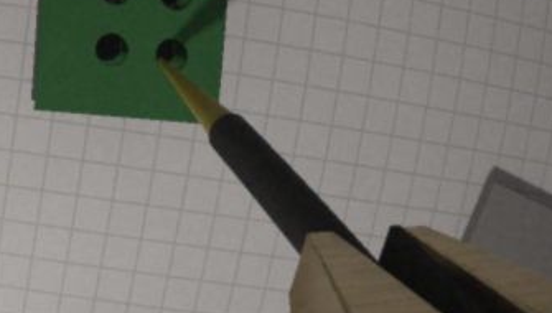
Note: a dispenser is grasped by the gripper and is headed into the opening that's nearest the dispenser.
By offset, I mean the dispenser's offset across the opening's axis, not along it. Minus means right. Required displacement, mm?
-3 mm

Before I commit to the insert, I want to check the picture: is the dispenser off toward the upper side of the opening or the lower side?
It's off toward the lower side in the picture.

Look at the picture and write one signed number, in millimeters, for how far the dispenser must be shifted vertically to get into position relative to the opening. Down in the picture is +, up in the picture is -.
-1 mm

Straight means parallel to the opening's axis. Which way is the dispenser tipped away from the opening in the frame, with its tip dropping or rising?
rising

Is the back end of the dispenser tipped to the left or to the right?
right
